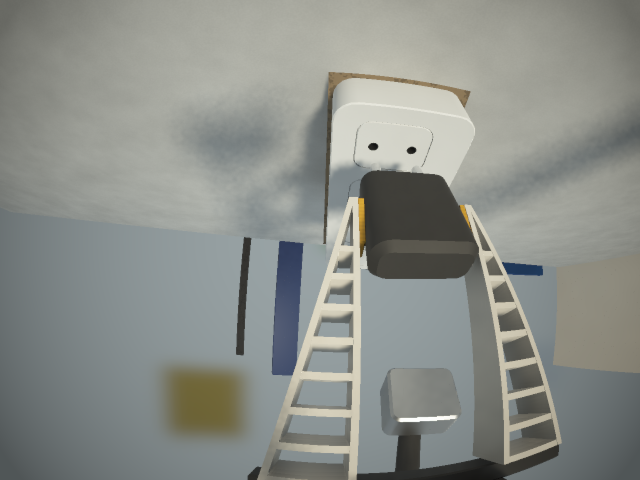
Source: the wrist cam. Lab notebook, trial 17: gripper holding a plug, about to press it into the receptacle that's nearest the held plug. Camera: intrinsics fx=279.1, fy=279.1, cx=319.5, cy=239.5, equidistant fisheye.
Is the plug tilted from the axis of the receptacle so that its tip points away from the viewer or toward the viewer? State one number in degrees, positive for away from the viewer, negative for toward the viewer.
+13
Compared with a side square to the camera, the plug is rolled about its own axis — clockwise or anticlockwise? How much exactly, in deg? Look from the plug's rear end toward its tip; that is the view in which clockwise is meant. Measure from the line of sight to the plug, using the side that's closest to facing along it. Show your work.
Across its tip, its midline runs from (370, 166) to (420, 169)
Square to the camera, that would run from (371, 176) to (420, 159)
So it's rolled about 26° clockwise
=> Clockwise, 26°
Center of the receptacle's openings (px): (392, 148)
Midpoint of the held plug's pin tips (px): (395, 167)
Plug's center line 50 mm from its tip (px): (422, 250)
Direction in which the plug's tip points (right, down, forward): [0.04, -0.71, 0.71]
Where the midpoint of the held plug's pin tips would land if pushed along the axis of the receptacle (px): (392, 148)
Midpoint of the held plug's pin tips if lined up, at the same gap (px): (396, 167)
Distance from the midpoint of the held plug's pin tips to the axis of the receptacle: 0.2 mm
